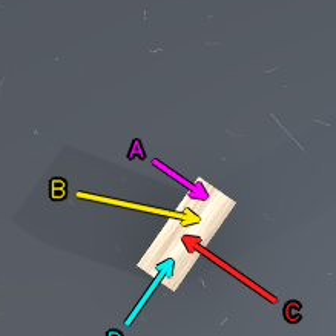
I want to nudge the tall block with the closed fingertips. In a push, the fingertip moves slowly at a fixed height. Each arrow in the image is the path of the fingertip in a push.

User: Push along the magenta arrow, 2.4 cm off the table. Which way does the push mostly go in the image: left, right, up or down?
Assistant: right

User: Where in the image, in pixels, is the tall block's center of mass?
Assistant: [185, 238]

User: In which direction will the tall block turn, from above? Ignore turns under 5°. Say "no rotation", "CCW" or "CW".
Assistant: CW
